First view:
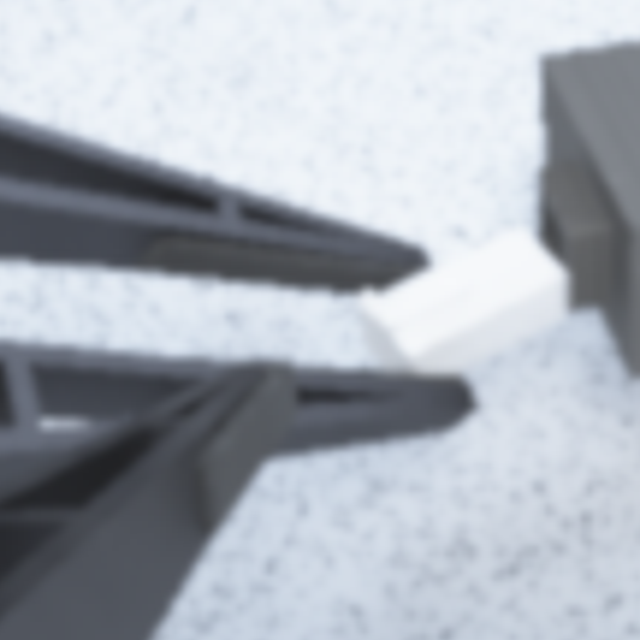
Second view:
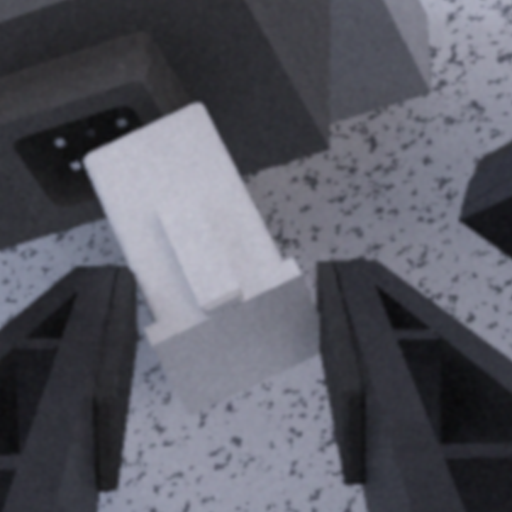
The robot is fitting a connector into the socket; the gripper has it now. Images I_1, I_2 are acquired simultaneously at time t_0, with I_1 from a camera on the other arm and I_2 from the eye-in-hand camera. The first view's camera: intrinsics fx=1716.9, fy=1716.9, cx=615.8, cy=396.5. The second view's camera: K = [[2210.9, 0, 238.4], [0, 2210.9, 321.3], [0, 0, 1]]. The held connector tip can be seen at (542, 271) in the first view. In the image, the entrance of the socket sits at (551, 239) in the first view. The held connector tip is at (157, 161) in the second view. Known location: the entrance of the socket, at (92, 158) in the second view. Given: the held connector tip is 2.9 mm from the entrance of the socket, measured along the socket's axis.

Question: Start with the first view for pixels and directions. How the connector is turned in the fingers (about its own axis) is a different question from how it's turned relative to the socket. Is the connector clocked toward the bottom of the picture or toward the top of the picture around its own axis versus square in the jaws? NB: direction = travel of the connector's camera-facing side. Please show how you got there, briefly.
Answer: Across its leading end, its midline runs from (518, 248) to (567, 296)
Square in the fingers, that would run from (519, 240) to (566, 304)
So it's rolled about 18° toward the top of the picture
Final answer: up
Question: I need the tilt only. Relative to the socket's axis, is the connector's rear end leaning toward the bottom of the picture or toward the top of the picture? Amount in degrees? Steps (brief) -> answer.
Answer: Leading end at (542, 271)
20 mm back along its center line: (413, 337)
If it were straight, that would be at (392, 299)
The difference has a component of 40.6 px toward the bottom of the picture
At about 7.9 px/mm, that's 40.6 / 7.9 = 5.1 mm
Its rear end leans asin(5.1 / 20) = 15° that way, so its leading end points toward the top of the picture
Final answer: 15° down
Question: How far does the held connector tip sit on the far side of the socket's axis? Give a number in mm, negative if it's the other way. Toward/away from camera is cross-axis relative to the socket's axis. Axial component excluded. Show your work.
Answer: The first view: leading end at (542, 271), socket at (551, 239)
The second view: leading end at (157, 161), socket at (92, 158)
Let g be the gap along the axis, d the offset away from the first view's camera, and s the offset downward in the first view
s ≈ 4.0 mm
In the first view it looks 1.8 mm out along the axis: 0.98 g + 0.2 d = 1.8
In the second view it looks -0.3 mm out along the axis: 0.69 g + 0.67 d + 0.26 s = -0.3
Solving: g = 2.8 mm, d = -4.9 mm
Final answer: -4.9
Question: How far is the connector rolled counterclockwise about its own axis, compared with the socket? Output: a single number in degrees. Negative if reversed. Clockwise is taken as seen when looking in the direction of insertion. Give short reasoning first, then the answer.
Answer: Across its leading end, its midline runs from (518, 248) to (567, 296)
Matched to the socket, that would run from (518, 251) to (567, 292)
So it's rolled about 6° clockwise
Final answer: -6
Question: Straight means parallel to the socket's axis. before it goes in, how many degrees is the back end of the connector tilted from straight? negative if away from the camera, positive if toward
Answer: +14°
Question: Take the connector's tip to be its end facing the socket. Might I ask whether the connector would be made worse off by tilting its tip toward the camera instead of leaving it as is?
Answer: No
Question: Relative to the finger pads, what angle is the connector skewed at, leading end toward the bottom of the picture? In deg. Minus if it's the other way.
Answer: -17
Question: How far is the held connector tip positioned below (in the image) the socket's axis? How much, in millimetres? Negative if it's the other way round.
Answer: 4.0
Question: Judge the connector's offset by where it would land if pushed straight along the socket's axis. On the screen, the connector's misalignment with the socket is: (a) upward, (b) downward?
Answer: (b) downward
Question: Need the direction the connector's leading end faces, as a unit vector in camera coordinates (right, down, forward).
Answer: [0.80, -0.44, 0.41]
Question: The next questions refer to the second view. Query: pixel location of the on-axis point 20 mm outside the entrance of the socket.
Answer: (74, 329)
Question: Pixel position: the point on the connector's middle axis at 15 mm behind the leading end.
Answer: (209, 273)
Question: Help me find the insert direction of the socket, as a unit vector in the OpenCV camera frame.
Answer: [0.03, -0.74, 0.67]
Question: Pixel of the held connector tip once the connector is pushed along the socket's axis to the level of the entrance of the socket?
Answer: (158, 137)
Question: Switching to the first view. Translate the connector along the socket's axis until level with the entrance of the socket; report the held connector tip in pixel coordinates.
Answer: (564, 267)
